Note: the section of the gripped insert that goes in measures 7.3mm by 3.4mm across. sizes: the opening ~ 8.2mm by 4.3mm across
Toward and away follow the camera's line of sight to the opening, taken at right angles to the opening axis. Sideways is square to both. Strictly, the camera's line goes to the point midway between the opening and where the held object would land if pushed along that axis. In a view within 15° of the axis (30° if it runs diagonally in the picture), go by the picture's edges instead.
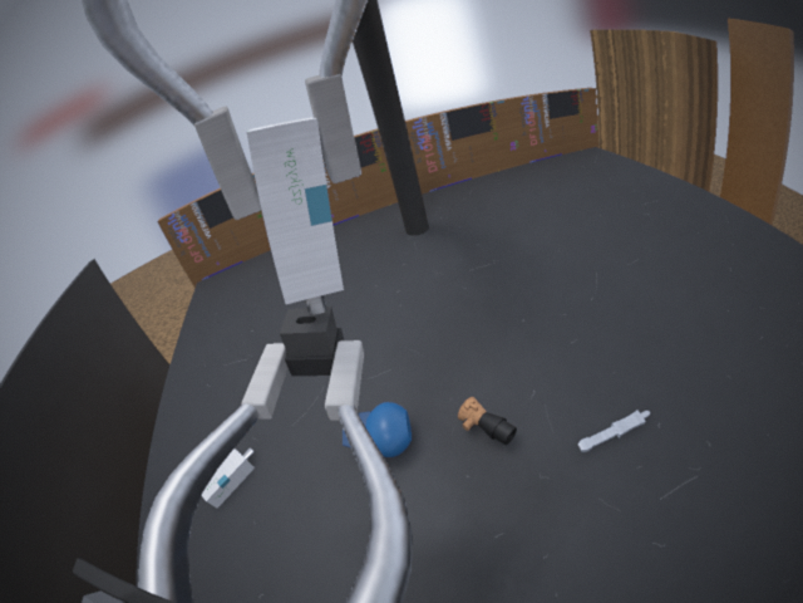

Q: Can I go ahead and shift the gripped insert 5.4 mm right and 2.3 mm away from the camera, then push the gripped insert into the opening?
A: No. That move goes the wrong way. Swing the gripped insert's tail end 5° towards the camera, pivoting on its tip. Twist it 20° clockwise, as seen from its tail end. Move the gripped insert 5.4 mm left and 2.3 mm away from the camera. Then slide it straight in.
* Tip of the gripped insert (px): (317, 311)
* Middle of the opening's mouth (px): (305, 319)
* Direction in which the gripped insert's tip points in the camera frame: [0.07, 0.84, 0.54]
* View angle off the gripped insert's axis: 58°
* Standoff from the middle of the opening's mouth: 3.9 mm
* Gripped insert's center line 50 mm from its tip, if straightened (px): (286, 187)
